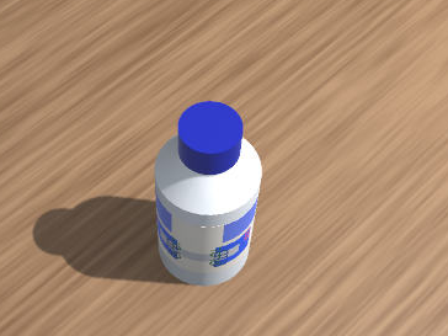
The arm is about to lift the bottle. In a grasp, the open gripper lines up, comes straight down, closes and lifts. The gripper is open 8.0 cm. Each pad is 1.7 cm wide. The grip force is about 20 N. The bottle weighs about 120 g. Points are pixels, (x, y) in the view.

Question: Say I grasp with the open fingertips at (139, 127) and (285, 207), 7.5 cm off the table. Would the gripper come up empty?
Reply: No.
